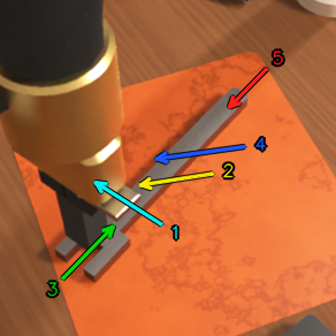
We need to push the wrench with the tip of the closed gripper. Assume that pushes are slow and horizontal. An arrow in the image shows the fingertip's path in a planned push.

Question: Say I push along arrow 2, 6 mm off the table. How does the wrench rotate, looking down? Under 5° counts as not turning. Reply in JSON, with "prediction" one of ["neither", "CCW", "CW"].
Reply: {"prediction": "neither"}
